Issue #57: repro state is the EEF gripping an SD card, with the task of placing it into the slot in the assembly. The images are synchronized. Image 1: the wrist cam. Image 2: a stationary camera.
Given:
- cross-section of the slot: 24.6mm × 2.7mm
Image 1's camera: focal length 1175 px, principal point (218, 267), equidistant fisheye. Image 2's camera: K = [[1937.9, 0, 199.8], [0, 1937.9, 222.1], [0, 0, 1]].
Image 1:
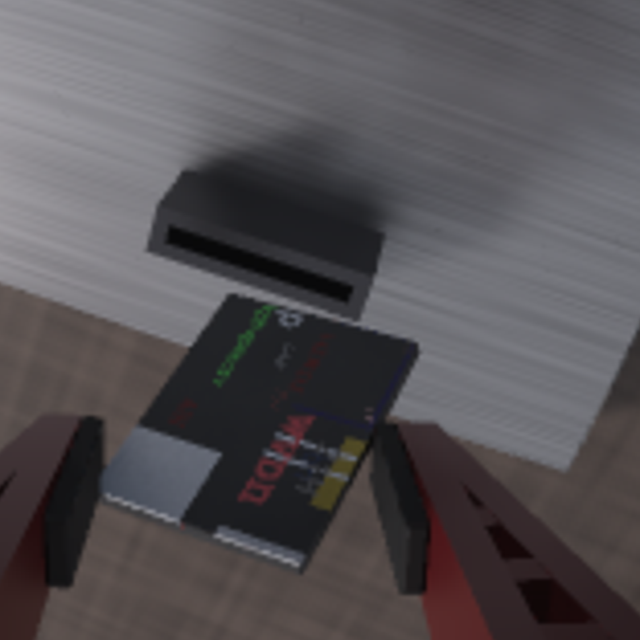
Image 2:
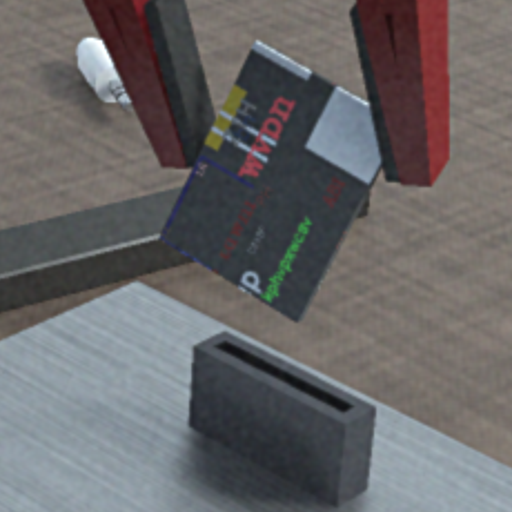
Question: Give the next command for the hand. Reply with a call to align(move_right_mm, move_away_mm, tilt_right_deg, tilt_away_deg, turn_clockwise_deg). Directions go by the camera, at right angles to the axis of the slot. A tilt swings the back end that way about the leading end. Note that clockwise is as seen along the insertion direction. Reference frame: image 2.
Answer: align(8.7, -5.0, -22, -11, 15)
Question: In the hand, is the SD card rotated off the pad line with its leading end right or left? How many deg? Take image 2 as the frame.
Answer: 26° left
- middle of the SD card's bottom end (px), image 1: (322, 322)
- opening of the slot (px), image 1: (258, 264)
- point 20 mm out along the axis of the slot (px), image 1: (223, 338)
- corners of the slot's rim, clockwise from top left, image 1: (169, 224), (354, 286), (348, 303), (164, 242)
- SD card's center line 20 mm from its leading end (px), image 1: (245, 447)
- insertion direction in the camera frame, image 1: [0.22, -0.42, 0.88]
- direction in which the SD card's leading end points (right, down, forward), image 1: [0.46, -0.64, 0.62]
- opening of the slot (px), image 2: (282, 375)
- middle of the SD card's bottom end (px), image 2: (229, 279)
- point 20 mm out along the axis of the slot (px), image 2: (293, 250)
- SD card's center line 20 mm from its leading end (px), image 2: (291, 156)
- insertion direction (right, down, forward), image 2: [-0.06, 0.90, 0.44]
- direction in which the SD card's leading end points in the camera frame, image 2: [-0.43, 0.86, 0.26]
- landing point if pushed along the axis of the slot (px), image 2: (224, 353)
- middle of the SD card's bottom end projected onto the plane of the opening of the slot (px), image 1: (336, 278)
